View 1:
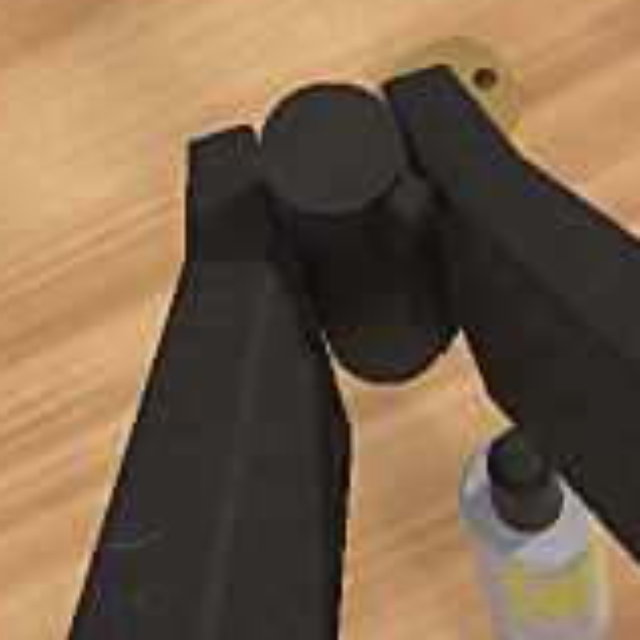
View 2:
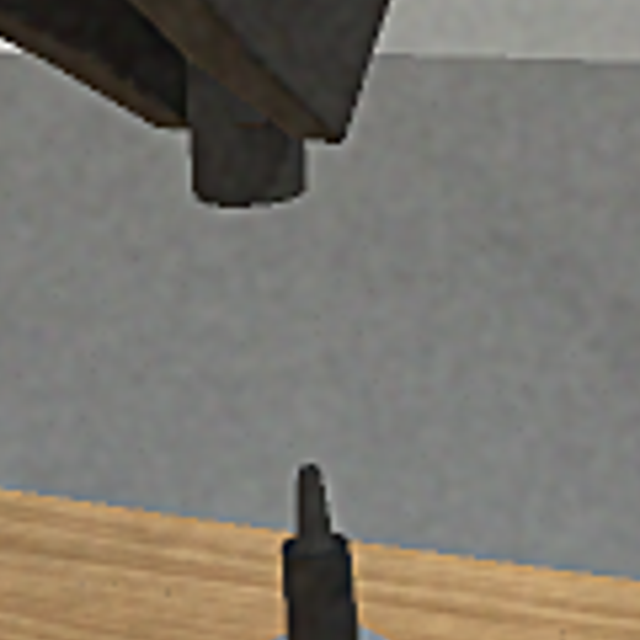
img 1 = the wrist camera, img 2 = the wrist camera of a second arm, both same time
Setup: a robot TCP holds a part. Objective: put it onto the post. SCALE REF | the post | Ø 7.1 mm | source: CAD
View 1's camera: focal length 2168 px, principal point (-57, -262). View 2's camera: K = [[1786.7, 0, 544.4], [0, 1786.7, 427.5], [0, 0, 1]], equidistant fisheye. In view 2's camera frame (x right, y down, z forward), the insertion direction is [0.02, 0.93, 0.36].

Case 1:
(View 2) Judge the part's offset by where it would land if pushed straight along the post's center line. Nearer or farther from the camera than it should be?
farther
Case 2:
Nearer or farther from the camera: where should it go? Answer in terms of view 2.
nearer
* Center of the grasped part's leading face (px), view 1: (385, 326)
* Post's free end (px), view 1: (515, 438)
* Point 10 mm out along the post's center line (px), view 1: (508, 404)
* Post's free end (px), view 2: (309, 469)
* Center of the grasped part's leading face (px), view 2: (250, 194)
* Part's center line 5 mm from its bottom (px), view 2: (247, 140)
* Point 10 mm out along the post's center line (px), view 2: (301, 365)
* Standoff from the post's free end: 23.7 mm
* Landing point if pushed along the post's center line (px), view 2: (270, 437)
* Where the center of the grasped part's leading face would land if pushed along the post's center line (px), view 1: (412, 414)
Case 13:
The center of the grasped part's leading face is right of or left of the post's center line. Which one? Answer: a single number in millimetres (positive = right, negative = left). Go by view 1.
-8.7
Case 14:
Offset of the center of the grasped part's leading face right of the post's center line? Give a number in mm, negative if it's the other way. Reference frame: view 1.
-8.7
